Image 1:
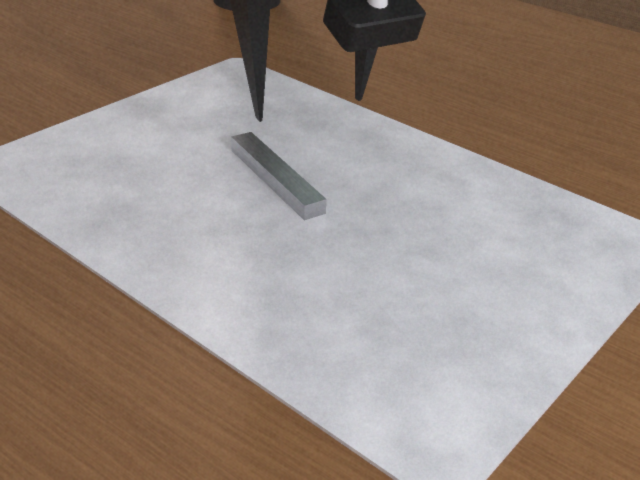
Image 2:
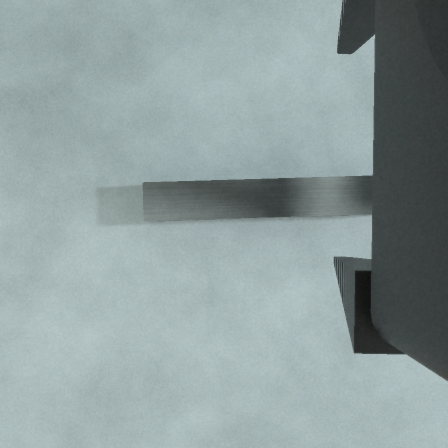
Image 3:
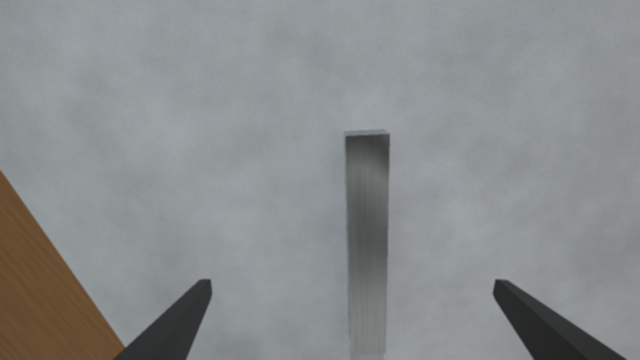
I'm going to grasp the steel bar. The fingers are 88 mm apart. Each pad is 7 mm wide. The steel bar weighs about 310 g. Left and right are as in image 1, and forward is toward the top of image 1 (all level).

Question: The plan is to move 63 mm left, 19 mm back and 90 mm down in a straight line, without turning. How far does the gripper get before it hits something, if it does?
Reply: About 85 mm
